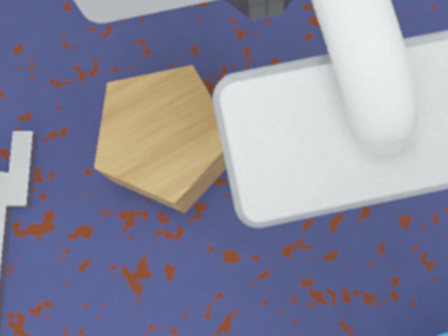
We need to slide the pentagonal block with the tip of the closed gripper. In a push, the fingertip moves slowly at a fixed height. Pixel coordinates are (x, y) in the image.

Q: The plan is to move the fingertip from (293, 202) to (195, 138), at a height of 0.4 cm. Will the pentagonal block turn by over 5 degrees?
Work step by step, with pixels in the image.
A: In the image, it goes mostly left.
The center of mass is at (166, 139). Projected to the push's height, it's at (171, 145).
The push's line passes above the center of mass.
Pushing left, above the center of mass, turns it counterclockwise.
Answer: Yes
